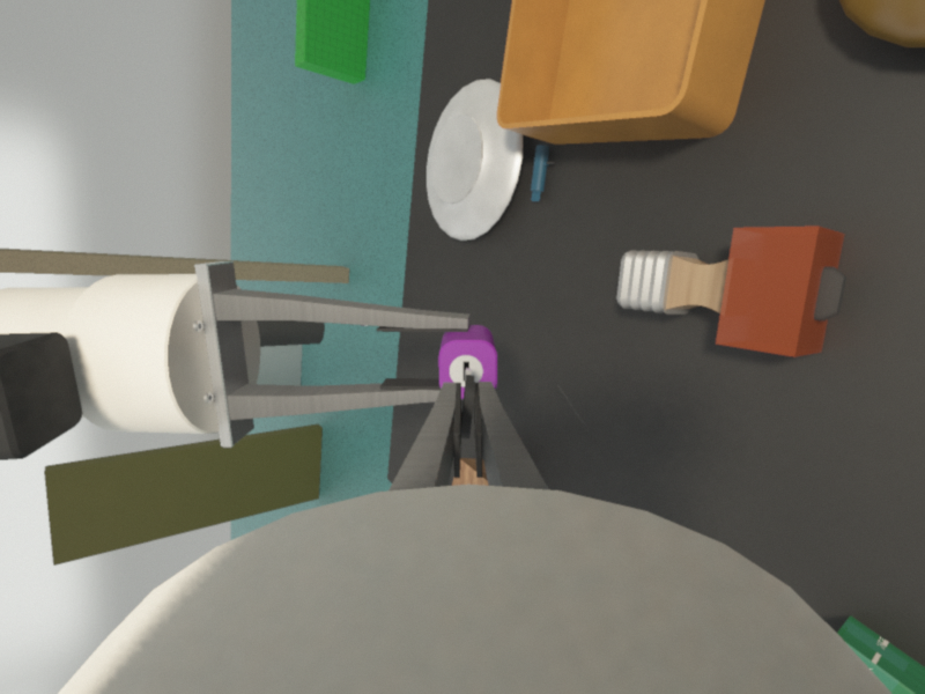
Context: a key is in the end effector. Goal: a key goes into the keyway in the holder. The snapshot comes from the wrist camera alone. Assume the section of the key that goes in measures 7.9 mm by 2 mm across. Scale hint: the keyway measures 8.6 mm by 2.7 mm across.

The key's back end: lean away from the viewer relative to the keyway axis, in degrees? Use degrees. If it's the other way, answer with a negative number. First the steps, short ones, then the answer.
If it were straight, the key would be seen about 17° from end-on
It's seen about 17° from end-on
Its back end leans 17 - 17 = 0°
Final answer: 0

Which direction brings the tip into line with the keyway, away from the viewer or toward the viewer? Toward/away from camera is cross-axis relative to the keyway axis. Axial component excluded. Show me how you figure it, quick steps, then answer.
Tip at (467, 372), keyway at (466, 371)
Gap along the axis ≈ 7.0 mm
Pushed straight in, it lands at (467, 367)
Its miss has a component of 3.9 px toward the viewer
Scale that way ≈ 2.28 px/mm
Offset = 3.9 / 2.28 = 1.7 mm
Final answer: Away

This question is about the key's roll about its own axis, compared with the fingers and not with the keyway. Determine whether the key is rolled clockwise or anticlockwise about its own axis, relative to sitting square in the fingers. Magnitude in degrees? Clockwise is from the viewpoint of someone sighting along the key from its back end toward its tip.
Clockwise, 6°

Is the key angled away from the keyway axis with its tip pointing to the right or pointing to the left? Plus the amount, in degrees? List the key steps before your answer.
Tip at (467, 372)
30 mm back along its center line: (467, 398)
If it were straight, that would be at (468, 397)
The difference has a component of 0.6 px to the left
At about 2.89 px/mm, that's 0.6 / 2.89 = 0.2 mm
Its back end leans asin(0.2 / 30) = 0° that way
Final answer: 0°

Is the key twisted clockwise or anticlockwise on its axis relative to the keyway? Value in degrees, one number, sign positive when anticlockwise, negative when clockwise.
-6

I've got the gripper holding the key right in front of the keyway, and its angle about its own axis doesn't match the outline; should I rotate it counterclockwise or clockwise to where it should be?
Rotate it 6° counterclockwise.
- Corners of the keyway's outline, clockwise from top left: (462, 361), (469, 361), (469, 381), (463, 381)
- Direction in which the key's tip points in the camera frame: [0.01, -0.25, 0.97]
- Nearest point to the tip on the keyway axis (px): (466, 376)
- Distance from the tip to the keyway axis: 1.9 mm
